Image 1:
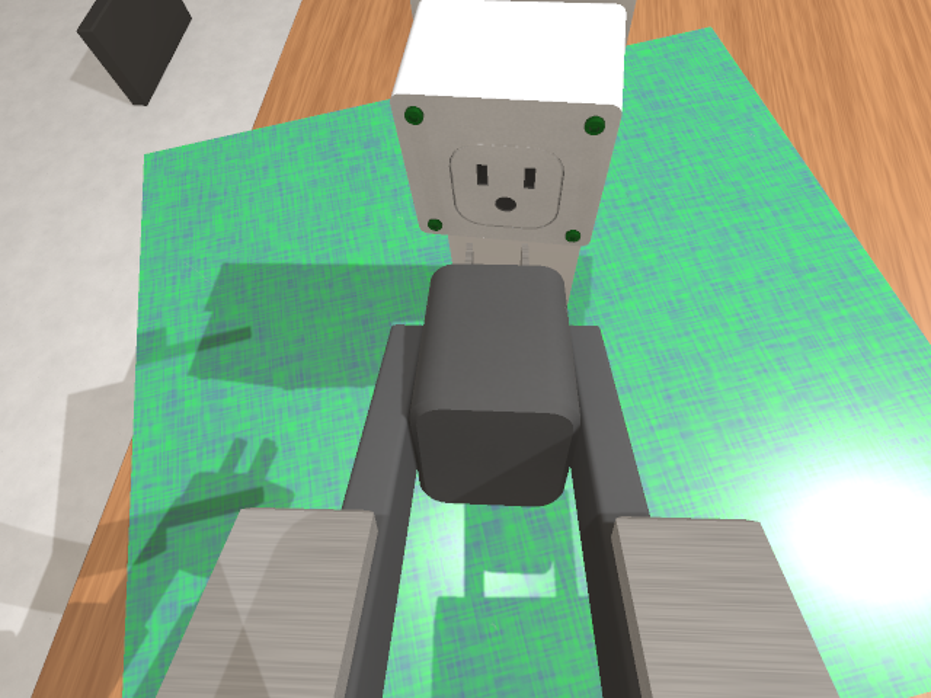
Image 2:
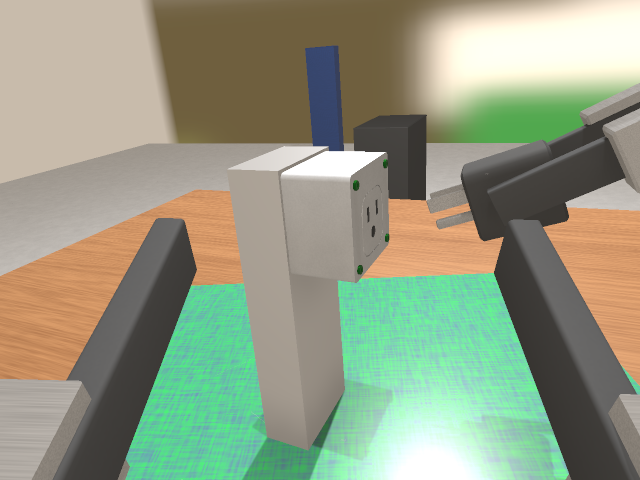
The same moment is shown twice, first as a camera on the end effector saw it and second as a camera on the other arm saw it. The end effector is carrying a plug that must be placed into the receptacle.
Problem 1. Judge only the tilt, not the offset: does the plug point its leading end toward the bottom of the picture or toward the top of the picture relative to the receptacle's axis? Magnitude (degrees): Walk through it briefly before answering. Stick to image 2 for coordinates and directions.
Leading end at (433, 213)
20 mm back along its center line: (476, 201)
If it were straight, that would be at (477, 216)
The difference has a component of 15.2 px toward the top of the picture
At about 2.22 px/mm, that's 15.2 / 2.22 = 6.8 mm
Its back end leans asin(6.8 / 20) = 20° that way, so its leading end points toward the bottom of the picture
Final answer: 20° down
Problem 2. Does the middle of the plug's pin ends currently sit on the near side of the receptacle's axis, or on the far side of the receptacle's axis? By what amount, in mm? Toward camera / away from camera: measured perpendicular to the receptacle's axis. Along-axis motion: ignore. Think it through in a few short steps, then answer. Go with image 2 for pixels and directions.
Image 2: leading end at (433, 213), receptacle at (372, 220)
Image 1: leading end at (496, 270), receptacle at (505, 190)
Let g be the gap along the axis, d the offset away from image 2's camera, and s the offset downward in image 2
s ≈ -5.5 mm
In image 2 it looks 27.9 mm out along the axis: 0.95 g + 0.32 d = 27.9
In image 1 it looks 0.7 mm across the axis (right is positive): 0.97 d - 0.24 s = 0.7
Solving: g = 29.6 mm, d = -0.6 mm
Final answer: 0.6 mm to the near side
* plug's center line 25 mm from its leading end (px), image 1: (494, 345)
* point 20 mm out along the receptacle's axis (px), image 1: (496, 250)
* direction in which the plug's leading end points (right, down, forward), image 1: [0.05, -0.73, 0.68]
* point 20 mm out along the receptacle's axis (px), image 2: (412, 223)
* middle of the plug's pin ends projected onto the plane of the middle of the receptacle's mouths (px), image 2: (373, 209)
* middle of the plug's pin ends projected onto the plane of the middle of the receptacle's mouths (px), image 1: (510, 176)
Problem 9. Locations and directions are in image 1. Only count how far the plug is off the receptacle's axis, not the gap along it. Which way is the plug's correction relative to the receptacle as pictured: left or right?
Left
